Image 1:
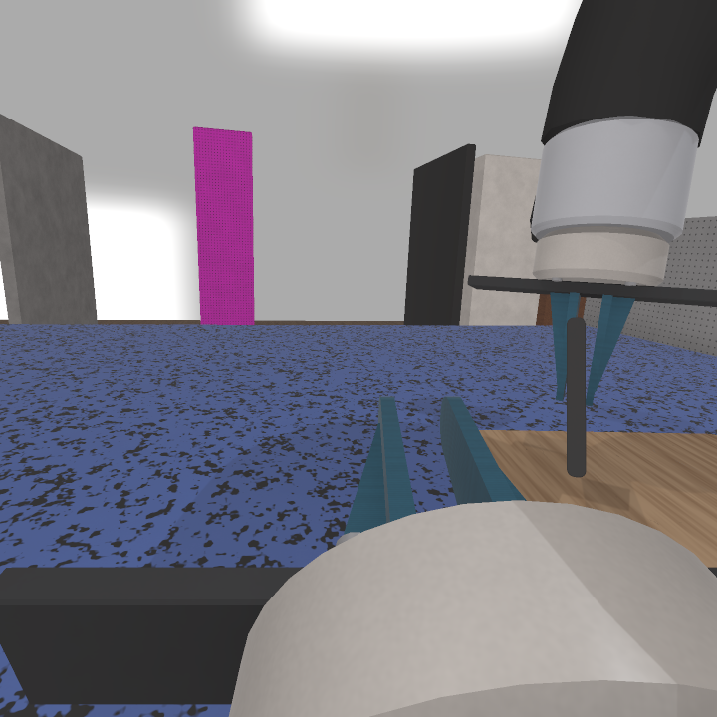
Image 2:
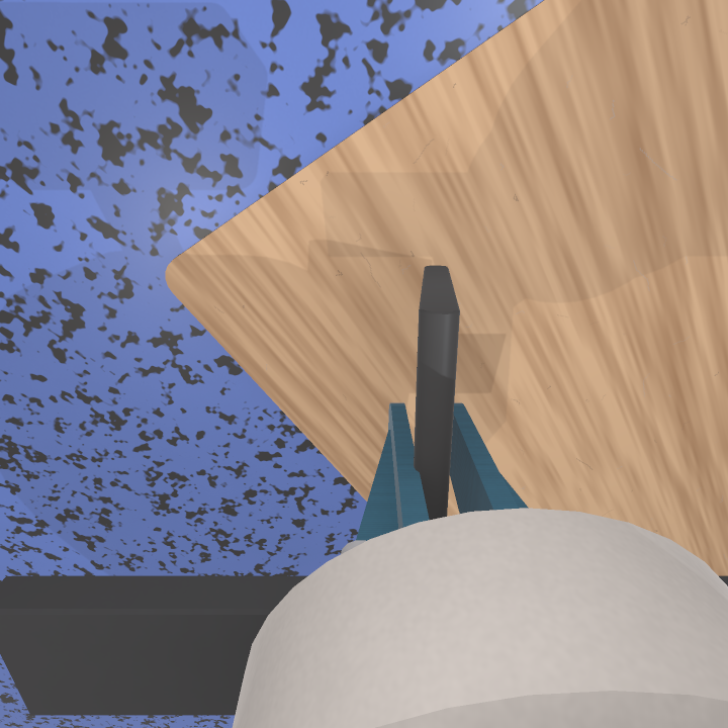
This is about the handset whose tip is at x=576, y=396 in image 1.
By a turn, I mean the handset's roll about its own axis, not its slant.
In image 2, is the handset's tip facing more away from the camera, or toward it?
away
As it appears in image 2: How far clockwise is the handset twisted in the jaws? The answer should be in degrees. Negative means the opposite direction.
8
